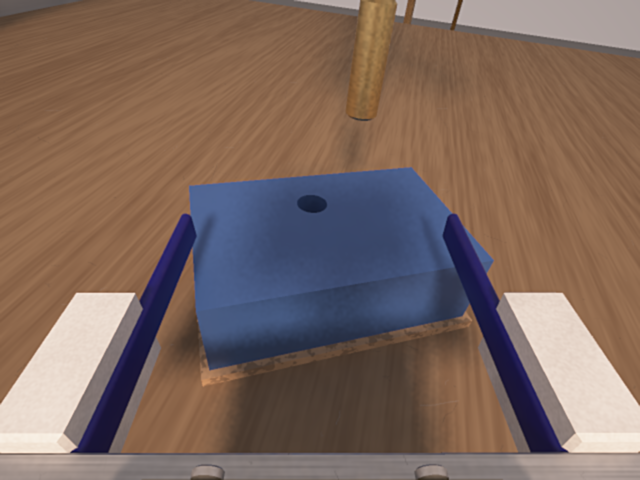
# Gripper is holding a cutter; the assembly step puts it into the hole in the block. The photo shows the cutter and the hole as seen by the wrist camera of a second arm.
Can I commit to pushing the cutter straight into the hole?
No. Swing the cutter's top 3.3° towards the camera, pivoting on its lower end. Move the cutter 1.50 cm left and 0.66 cm towards the camera. Then push it straight in.
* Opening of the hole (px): [312, 203]
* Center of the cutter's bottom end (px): [360, 116]
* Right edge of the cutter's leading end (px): [373, 117]
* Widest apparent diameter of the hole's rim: 30 px
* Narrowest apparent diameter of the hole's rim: 18 px
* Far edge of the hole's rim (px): [313, 195]
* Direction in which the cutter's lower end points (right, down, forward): [-0.09, 0.78, 0.62]
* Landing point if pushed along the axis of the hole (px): [347, 199]
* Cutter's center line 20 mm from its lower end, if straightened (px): [369, 59]
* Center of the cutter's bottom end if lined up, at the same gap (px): [319, 118]
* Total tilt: 3.3°
